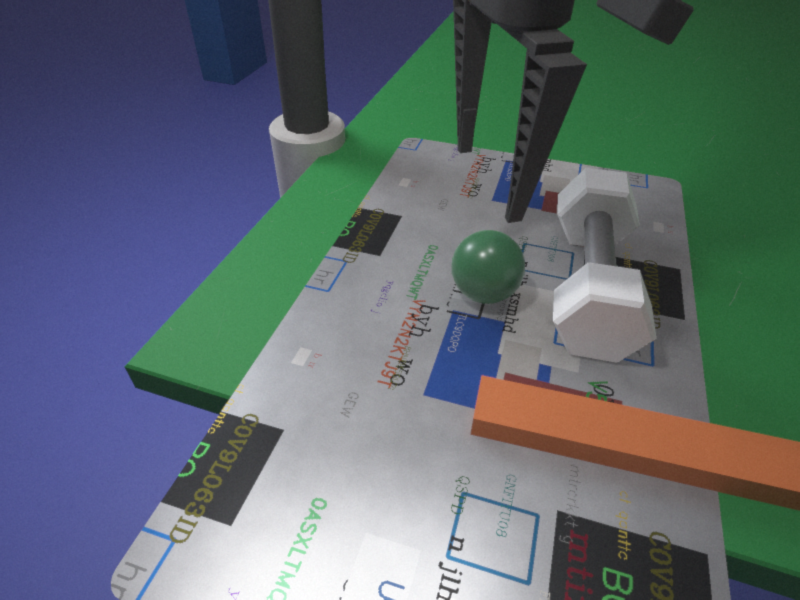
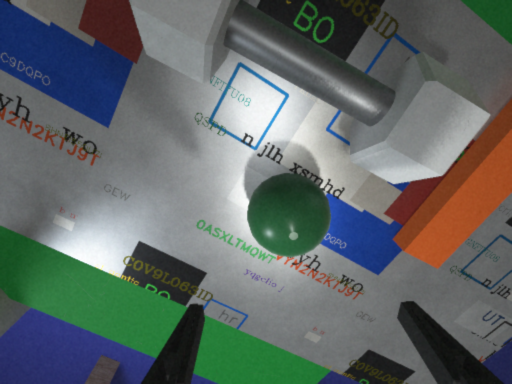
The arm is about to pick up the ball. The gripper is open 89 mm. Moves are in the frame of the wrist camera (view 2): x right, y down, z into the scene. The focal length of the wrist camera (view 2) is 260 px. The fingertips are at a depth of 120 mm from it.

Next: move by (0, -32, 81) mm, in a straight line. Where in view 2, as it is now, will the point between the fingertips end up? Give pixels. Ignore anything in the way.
(283, 221)

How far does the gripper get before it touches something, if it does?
All the way

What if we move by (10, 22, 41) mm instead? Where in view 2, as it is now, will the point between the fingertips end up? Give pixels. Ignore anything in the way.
(306, 316)

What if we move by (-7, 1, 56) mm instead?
(276, 274)

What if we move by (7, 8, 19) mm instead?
(308, 309)

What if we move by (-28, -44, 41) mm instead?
(243, 209)
